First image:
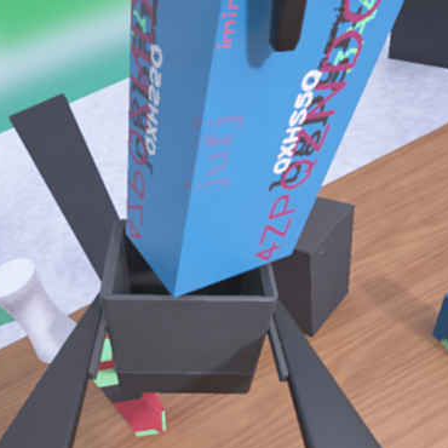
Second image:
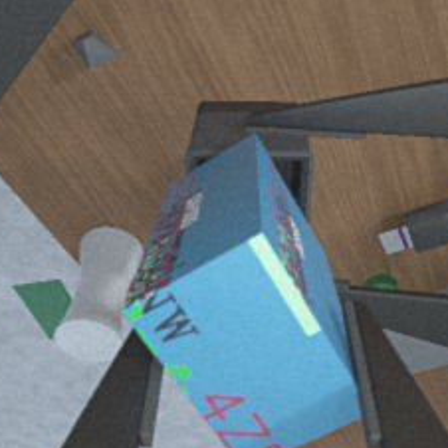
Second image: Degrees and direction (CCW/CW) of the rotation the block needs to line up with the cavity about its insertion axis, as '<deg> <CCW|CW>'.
31.4 CW
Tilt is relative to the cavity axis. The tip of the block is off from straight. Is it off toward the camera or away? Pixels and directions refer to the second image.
away
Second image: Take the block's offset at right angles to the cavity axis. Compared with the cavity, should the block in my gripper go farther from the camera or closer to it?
It should go farther from the camera.
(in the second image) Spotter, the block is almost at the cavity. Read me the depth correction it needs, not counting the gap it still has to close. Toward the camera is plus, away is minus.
-6.6 mm
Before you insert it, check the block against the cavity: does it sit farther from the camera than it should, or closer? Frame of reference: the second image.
Closer
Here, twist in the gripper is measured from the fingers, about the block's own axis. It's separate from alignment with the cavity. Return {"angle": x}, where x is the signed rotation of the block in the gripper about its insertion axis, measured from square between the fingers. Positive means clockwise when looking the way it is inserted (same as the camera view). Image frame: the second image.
{"angle": -31.4}
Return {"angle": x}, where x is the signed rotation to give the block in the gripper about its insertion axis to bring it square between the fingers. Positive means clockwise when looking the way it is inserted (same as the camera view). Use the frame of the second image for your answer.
{"angle": 31.4}
